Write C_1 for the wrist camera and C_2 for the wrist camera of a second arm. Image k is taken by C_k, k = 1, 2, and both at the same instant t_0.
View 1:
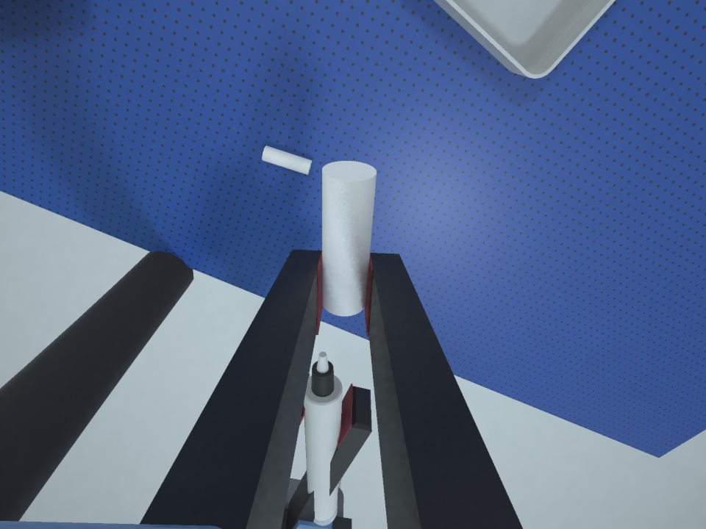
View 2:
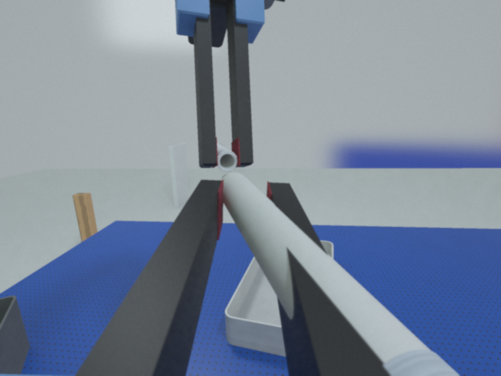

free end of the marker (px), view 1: (322, 354)
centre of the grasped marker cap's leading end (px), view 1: (343, 302)
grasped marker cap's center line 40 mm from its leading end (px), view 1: (348, 182)
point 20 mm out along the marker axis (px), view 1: (322, 313)
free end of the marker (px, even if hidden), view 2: (225, 177)
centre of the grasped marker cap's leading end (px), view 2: (227, 161)
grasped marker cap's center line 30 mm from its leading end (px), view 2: (218, 153)
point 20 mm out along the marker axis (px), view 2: (218, 169)
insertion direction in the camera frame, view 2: [0.29, 0.29, -0.91]
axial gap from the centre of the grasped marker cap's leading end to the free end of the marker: 28.0 mm
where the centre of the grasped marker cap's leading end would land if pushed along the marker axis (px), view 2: (238, 171)
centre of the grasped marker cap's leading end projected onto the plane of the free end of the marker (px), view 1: (341, 362)

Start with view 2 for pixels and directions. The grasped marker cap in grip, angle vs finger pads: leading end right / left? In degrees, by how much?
0 degrees

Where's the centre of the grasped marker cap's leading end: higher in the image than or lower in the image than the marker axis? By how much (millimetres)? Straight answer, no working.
higher, 2.9 mm

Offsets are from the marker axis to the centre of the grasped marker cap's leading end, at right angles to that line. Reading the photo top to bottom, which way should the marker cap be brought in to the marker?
Toward the bottom

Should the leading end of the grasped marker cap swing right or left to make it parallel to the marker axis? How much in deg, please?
0 degrees

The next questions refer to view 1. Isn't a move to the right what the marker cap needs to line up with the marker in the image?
No
